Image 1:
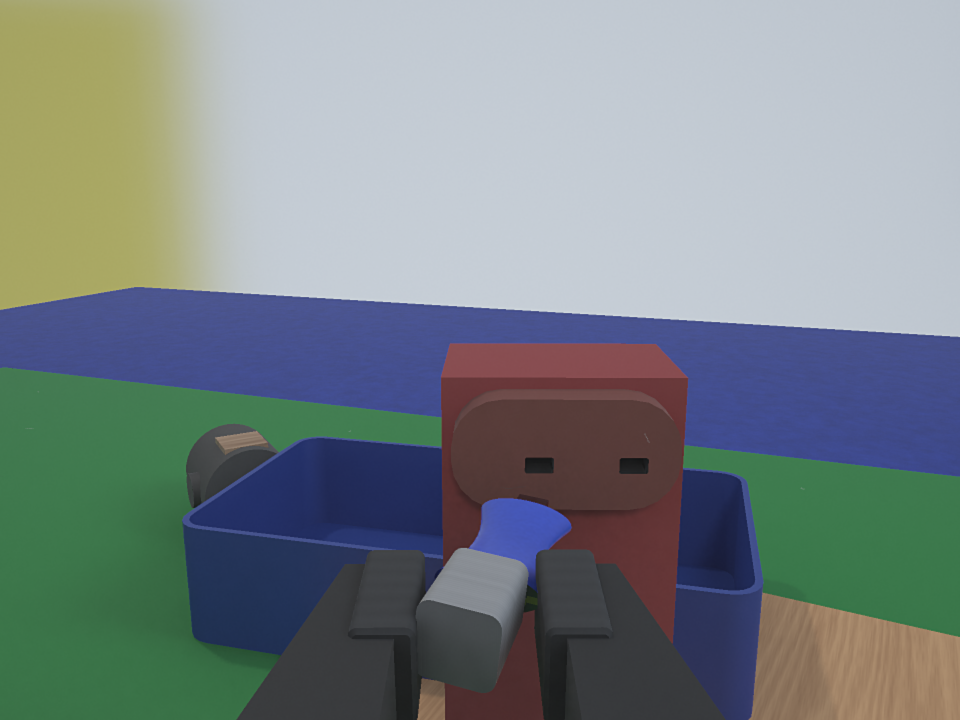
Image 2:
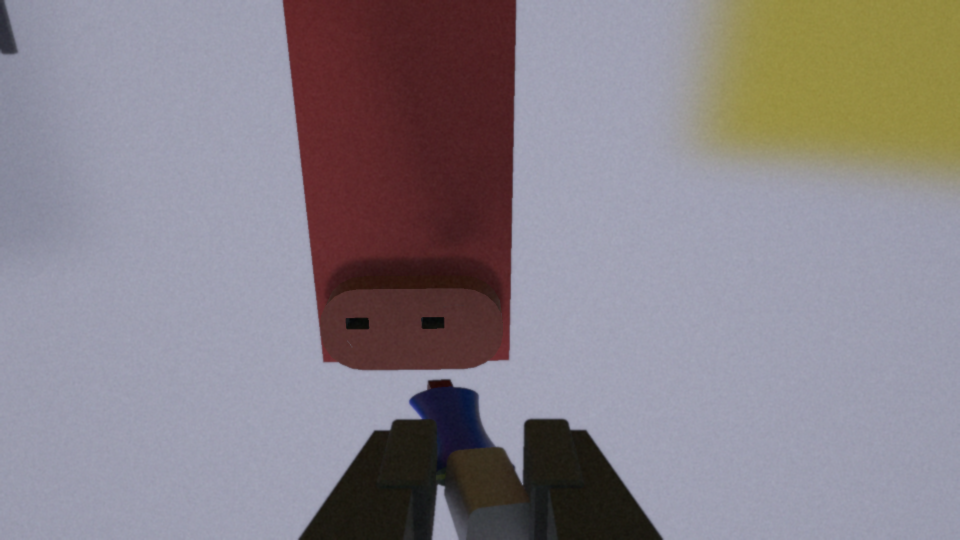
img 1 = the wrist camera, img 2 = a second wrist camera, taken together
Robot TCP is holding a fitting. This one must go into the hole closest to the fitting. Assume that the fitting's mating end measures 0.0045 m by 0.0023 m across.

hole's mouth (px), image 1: x=539, y=465
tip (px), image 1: x=533, y=503
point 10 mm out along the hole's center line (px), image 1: x=542, y=486
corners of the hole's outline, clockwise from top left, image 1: x=524, y=457, x=553, y=457, x=553, y=473, x=524, y=473
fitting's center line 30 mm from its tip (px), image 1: x=478, y=604
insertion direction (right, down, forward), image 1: [0.02, -0.22, 0.97]
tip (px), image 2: x=438, y=384
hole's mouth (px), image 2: x=432, y=322
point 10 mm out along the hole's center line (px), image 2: x=430, y=345
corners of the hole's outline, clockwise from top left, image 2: x=421, y=317, x=444, y=316, x=444, y=328, x=421, y=328
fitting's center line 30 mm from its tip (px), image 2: x=481, y=489
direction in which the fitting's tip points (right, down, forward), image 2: [-0.28, -0.36, 0.89]
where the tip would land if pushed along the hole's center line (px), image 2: x=442, y=330
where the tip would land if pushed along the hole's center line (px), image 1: x=527, y=454
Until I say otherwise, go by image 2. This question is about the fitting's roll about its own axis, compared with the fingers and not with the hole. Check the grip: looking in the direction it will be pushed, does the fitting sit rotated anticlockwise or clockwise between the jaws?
It sits rotated clockwise between the jaws.
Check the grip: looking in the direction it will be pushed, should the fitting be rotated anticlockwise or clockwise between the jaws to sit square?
It should be rotated anticlockwise between the jaws.
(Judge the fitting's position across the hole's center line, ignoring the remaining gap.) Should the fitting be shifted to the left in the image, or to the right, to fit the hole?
It should be shifted to the left.
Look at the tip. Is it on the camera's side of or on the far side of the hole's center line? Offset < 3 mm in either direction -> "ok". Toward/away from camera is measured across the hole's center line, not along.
ok
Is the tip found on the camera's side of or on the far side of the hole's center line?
far side
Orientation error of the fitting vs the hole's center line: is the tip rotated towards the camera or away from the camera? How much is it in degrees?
away, 2 degrees
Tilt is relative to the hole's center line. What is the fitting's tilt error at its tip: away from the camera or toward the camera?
The tip is off by 2° away from the camera.
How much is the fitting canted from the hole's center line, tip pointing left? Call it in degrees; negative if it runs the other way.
15
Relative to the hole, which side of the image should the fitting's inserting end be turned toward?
Right
